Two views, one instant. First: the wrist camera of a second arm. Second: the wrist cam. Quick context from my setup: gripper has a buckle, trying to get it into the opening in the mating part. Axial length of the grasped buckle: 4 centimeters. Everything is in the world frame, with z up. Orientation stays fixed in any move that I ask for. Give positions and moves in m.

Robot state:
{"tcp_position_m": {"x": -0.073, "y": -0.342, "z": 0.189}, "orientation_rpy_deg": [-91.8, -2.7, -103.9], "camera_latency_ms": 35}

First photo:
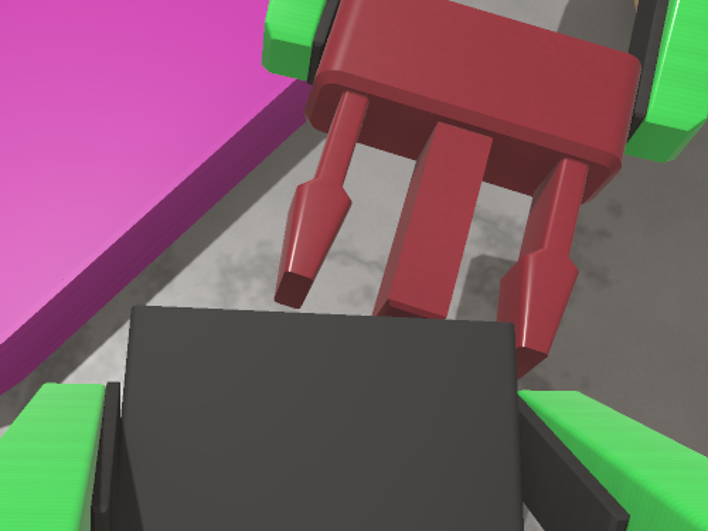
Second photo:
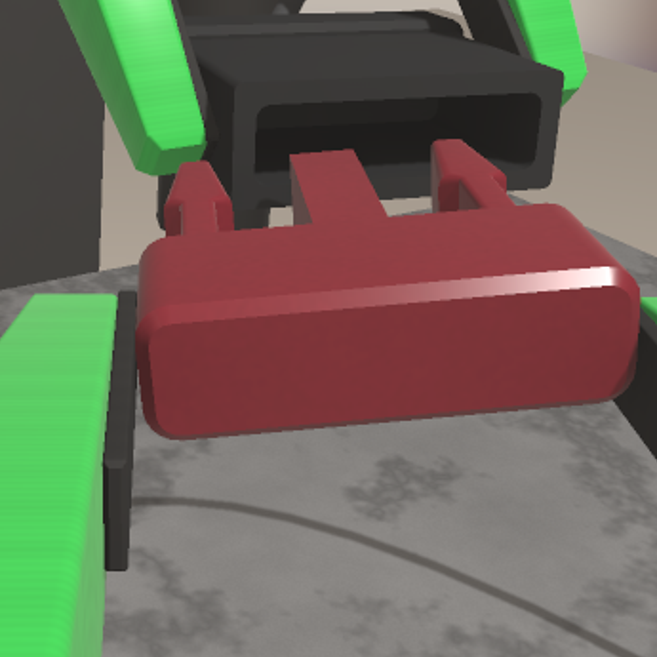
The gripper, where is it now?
{"x": -0.073, "y": -0.342, "z": 0.189}
